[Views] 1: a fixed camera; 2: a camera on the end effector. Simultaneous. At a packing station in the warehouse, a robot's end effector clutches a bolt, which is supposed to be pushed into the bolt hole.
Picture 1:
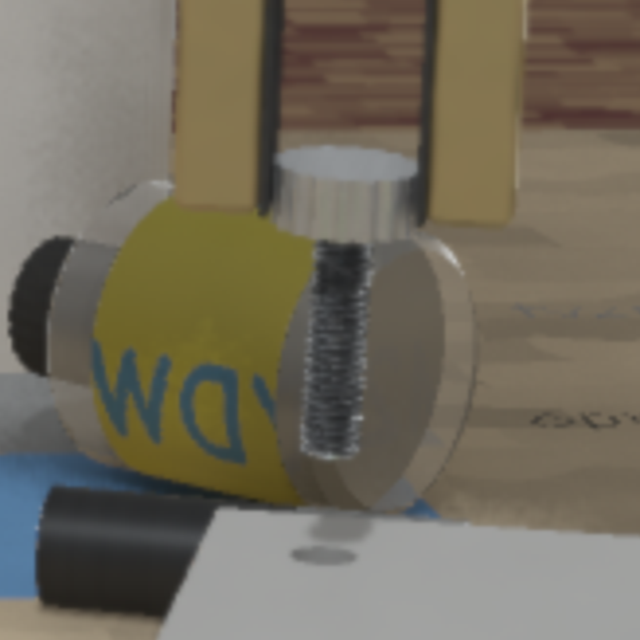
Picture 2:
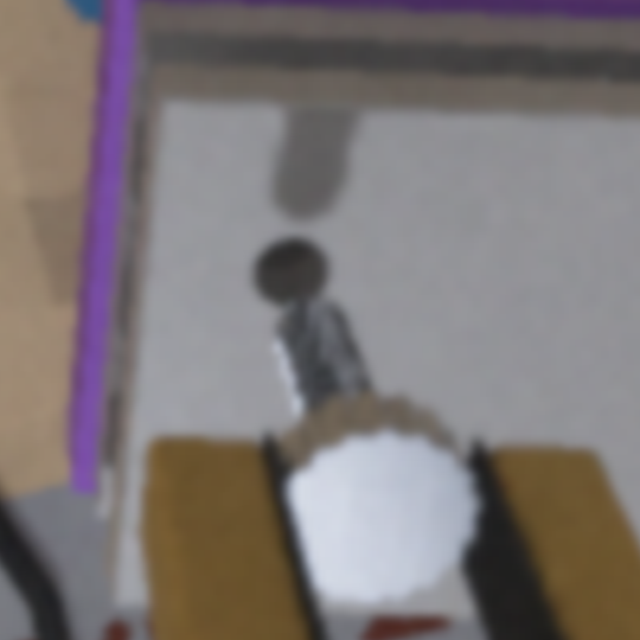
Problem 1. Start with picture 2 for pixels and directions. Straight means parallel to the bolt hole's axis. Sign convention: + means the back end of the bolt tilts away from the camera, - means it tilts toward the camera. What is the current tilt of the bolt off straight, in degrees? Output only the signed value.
+2.1
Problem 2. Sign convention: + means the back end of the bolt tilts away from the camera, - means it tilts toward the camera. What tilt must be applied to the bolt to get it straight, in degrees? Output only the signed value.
-2.1
